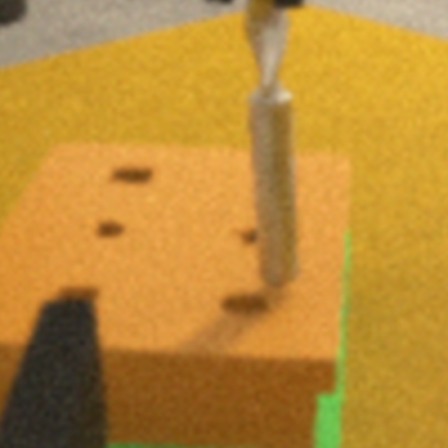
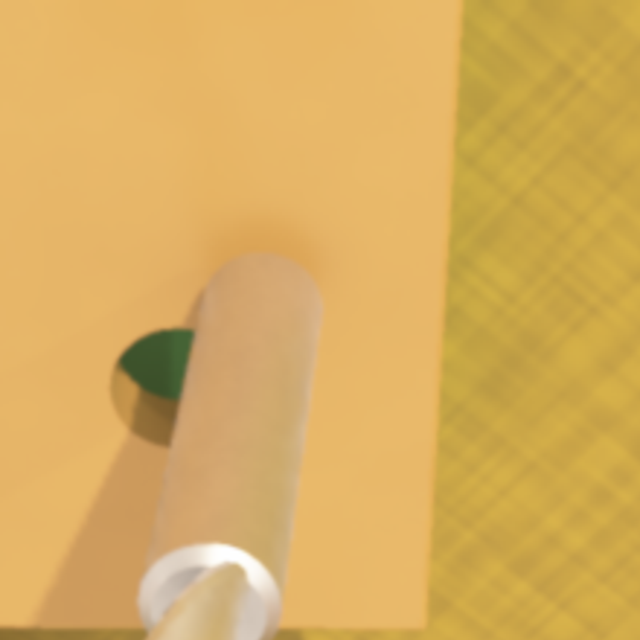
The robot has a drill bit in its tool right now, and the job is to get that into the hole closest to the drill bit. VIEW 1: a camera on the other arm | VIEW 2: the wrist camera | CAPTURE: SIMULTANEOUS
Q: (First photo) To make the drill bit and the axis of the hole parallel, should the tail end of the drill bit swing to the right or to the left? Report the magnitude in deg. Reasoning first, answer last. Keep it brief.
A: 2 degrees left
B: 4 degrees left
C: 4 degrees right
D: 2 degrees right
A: Leading end at (279, 279)
50 mm back along its center line: (266, 38)
If it were straight, that would be at (286, 38)
The difference has a component of 20.0 px to the left
At about 5.34 px/mm, that's 20.0 / 5.34 = 3.7 mm
Its tail end leans asin(3.7 / 50) = 4° that way, so its leading end points to the right
Answer: C
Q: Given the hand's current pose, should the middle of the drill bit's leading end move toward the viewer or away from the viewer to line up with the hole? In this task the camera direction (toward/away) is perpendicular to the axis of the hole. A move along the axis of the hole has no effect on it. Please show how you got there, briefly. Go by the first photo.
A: The first photo: leading end at (279, 279), hole at (244, 304)
The second photo: leading end at (263, 302), hole at (177, 389)
Let g be the gap along the axis, d the offset away from the first photo's camera, and s the offset to the right in the first photo
s ≈ 6.7 mm
In the first photo it looks 5.2 mm out along the axis: 0.9 g + 0.44 d - 0.01 s = 5.2
In the second photo it looks -6.3 mm out along the axis: 0.49 g - 0.87 d - 0.12 s = -6.3
Solving: g = 2.2 mm, d = 7.5 mm
Answer: Toward
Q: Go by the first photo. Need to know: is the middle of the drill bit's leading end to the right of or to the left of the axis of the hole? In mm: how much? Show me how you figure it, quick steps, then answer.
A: Leading end at (279, 279), hole at (244, 304)
Gap along the axis ≈ 2.1 mm
Pushed straight in, it lands at (278, 289)
Its miss has a component of 33.6 px to the right
Scale that way ≈ 5.01 px/mm
Offset = 33.6 / 5.01 = 6.7 mm
Answer: 6.7 mm right
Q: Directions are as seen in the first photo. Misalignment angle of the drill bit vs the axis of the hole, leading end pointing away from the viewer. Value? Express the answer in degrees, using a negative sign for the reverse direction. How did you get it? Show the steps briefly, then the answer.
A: If it were straight, the drill bit would be seen about 65° from end-on
It's seen about 66° from end-on
Its tail end leans 66 - 65 = 1° away from the viewer, so its leading end points toward the viewer
Answer: -1
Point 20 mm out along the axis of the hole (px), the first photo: (246, 210)
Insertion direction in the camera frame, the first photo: [-0.03, 0.87, 0.50]
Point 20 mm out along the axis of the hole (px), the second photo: (167, 537)
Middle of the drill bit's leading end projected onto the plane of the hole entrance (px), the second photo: (263, 288)
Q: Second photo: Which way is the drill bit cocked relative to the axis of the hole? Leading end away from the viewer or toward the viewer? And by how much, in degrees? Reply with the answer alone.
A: 0 degrees
